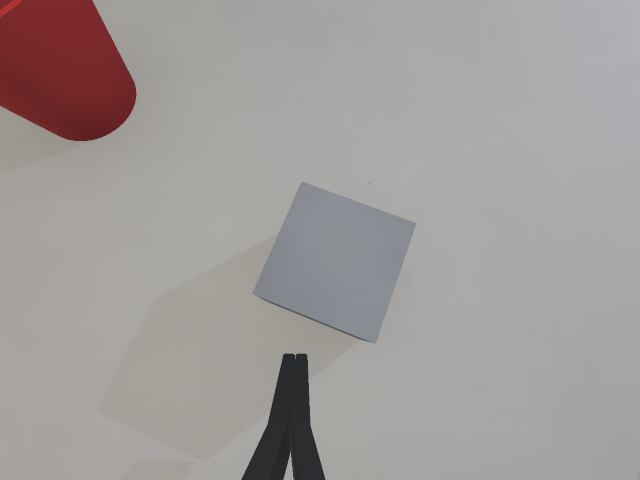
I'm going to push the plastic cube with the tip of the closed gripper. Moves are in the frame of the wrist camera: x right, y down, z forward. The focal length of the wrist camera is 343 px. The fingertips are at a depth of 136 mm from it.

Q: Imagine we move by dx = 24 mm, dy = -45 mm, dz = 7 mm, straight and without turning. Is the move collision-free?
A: No.

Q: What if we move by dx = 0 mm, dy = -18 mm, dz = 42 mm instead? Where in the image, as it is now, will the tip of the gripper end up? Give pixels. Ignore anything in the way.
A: (301, 305)

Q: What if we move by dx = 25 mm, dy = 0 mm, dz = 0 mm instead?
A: (359, 369)

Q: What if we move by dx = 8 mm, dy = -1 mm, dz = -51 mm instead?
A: (314, 443)

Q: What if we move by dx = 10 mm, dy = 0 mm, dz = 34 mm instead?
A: (321, 343)

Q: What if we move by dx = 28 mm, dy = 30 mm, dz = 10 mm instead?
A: (363, 431)

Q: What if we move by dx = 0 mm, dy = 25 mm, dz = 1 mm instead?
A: (296, 431)
